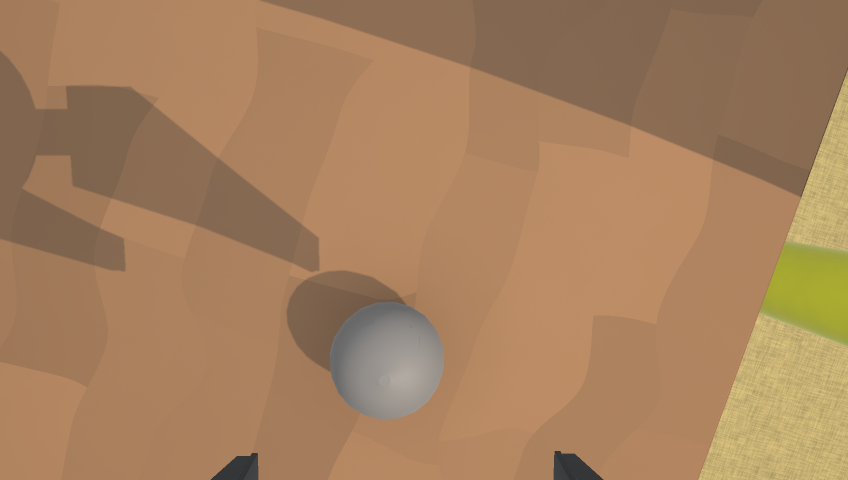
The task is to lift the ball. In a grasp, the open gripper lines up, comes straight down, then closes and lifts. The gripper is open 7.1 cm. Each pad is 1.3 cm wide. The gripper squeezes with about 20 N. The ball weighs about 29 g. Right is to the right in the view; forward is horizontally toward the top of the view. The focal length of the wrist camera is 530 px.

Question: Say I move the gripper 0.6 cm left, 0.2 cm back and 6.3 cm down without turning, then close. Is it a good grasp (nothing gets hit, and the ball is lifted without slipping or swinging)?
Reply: No.
